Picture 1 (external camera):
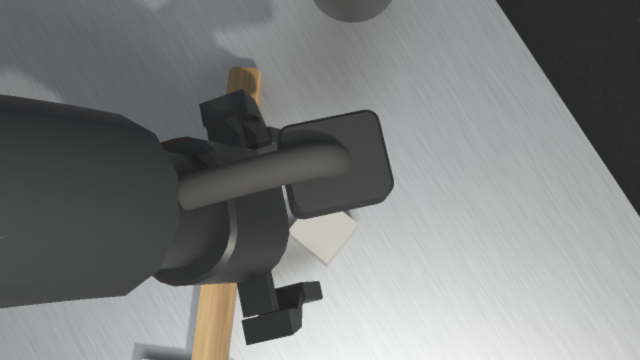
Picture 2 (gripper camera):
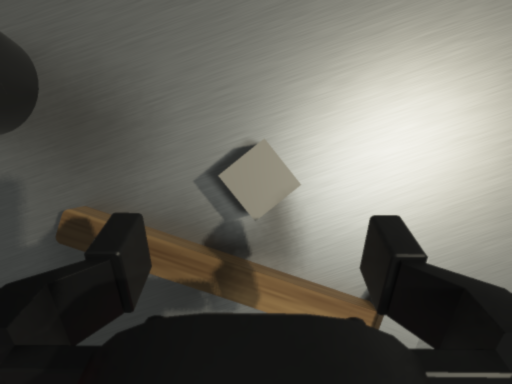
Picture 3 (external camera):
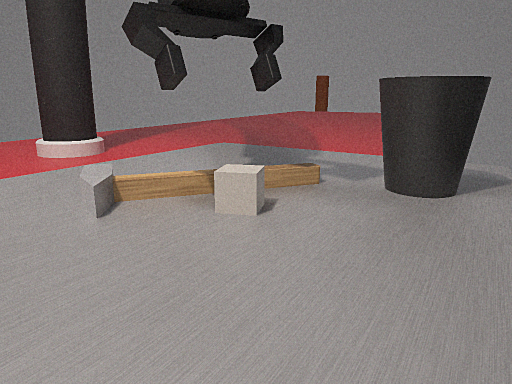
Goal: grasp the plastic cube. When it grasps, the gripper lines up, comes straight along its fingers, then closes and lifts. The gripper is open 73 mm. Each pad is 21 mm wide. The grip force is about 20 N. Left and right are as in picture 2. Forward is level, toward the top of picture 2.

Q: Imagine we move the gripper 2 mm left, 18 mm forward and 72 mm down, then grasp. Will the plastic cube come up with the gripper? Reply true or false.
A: true

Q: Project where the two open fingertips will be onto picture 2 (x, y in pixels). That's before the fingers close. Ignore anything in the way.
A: [185, 180] and [318, 182]

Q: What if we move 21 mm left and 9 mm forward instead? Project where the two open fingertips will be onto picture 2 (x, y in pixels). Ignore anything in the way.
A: [84, 213] and [300, 215]

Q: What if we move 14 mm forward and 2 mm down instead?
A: [149, 199] and [362, 201]

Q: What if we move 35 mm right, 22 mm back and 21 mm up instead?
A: [250, 336] and [510, 338]

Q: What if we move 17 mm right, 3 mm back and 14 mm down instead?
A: [205, 242] and [397, 243]

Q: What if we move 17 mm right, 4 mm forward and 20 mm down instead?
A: [207, 221] and [391, 222]

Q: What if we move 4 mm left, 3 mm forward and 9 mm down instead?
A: [145, 229] and [345, 231]

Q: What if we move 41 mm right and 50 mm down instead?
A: [264, 219] and [414, 221]
